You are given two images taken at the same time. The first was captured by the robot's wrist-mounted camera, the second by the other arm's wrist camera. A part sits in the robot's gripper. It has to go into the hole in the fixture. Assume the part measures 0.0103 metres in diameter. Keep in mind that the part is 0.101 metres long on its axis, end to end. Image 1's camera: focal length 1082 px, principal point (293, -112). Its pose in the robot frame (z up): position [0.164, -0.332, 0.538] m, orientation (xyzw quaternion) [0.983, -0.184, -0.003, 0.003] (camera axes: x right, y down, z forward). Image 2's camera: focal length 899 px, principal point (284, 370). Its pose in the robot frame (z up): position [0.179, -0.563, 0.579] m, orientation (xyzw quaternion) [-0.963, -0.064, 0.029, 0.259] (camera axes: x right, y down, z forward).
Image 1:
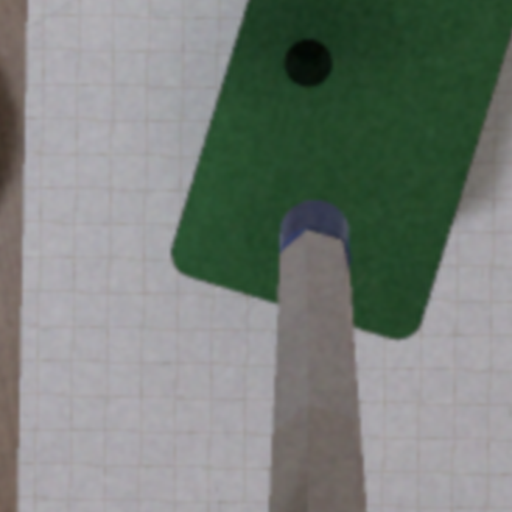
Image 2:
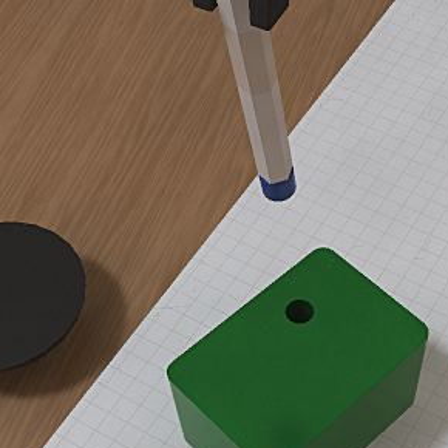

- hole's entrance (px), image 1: (308, 63)
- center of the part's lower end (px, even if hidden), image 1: (314, 228)
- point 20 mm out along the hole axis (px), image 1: (309, 79)
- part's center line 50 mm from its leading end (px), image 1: (317, 454)
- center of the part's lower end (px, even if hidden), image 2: (279, 188)
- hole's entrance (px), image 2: (299, 311)
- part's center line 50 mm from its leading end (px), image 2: (256, 76)
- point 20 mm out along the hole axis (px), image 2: (299, 280)
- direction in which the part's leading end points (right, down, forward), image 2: [0.11, 0.37, 0.92]
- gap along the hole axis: 81.0 mm
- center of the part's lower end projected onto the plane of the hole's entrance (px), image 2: (285, 334)
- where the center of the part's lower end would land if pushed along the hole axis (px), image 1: (309, 113)
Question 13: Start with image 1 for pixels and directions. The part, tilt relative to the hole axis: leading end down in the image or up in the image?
up
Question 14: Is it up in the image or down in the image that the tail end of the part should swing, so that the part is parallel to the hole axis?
up
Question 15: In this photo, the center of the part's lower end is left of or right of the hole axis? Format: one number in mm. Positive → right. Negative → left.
0.2
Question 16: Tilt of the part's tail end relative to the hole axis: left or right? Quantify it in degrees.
0°
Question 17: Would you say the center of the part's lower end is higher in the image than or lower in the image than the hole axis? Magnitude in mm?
lower, 11.6 mm
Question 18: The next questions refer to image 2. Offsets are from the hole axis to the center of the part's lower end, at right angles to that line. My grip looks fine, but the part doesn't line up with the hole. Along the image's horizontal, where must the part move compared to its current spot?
To the right of it.
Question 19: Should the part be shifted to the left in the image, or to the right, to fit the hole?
It should be shifted to the right.
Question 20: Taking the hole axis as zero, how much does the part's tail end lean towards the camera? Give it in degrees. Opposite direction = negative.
8
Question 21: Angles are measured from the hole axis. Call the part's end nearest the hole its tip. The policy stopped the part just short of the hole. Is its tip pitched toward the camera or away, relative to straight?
Its tip is pitched away from the camera.
